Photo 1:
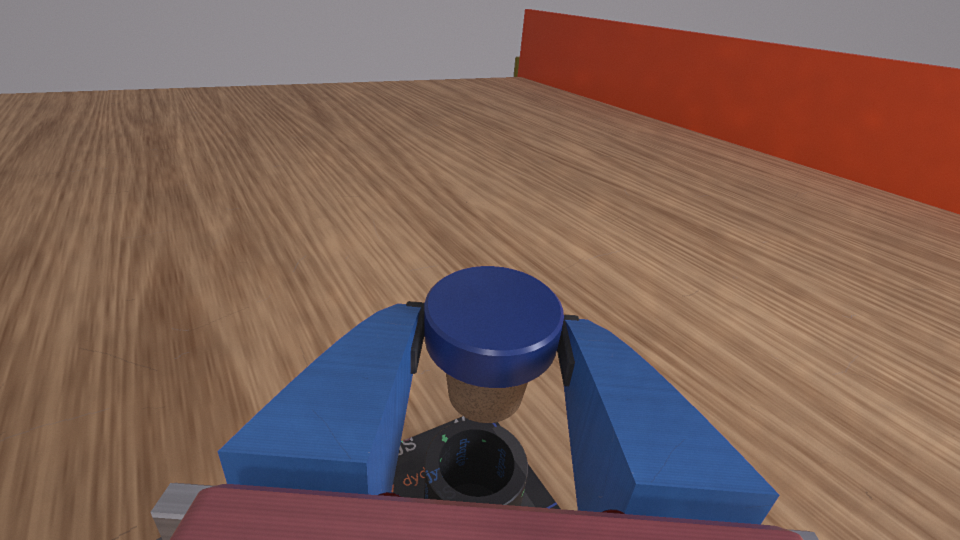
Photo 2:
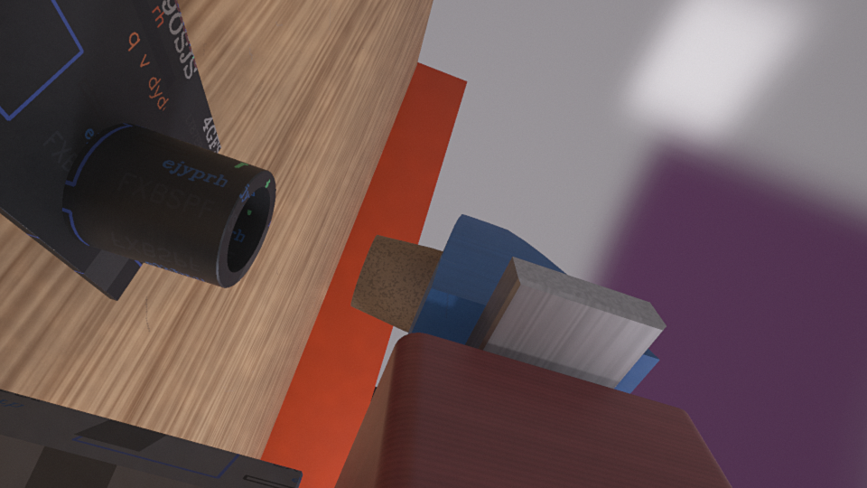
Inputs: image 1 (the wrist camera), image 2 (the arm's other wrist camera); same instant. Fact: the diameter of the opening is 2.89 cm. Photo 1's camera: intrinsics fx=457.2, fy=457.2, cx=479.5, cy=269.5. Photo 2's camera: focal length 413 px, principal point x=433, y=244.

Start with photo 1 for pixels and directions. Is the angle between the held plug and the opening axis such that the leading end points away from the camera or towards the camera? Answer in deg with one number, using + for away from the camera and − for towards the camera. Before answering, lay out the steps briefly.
If it were straight, the held plug would be seen about 43° from end-on
It's seen about 41° from end-on
Its rear end leans 43 - 41 = 2° towards the camera, so its leading end points away from the camera
Answer: 2
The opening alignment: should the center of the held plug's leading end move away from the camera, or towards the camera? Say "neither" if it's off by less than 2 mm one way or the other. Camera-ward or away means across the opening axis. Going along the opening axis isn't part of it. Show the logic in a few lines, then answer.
Photo 1: leading end at x=485, y=392, opening at x=476, y=460
Photo 2: leading end at x=364, y=270, opening at x=250, y=229
Let g be the gap along the axis, d the offset away from photo 1's camera, and s the offset to the right in photo 1
s ≈ 0.3 mm
In photo 1 it looks 21.3 mm out along the axis: 0.58 g + 0.81 d = 21.3
In photo 2 it looks 36.4 mm out along the axis: 0.96 g + 0.26 d + 0.15 s = 36.4
Solving: g = 38.1 mm, d = -1.0 mm
Answer: neither
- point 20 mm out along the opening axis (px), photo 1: x=480, y=425
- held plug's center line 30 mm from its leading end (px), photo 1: x=492, y=324
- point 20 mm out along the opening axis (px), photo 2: x=311, y=249
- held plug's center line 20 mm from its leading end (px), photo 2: x=422, y=290
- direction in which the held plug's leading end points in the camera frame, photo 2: [-0.94, -0.34, -0.06]
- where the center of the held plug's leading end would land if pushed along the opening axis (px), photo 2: x=248, y=231
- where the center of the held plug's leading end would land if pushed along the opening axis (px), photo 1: x=477, y=463
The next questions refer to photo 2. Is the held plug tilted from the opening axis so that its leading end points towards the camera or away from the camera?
away
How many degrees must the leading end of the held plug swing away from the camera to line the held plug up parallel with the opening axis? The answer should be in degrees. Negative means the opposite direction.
-2
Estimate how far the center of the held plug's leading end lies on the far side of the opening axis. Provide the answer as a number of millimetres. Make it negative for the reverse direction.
-0.9
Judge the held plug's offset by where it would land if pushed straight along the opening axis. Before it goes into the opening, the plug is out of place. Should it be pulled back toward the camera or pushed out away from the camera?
Pushed out
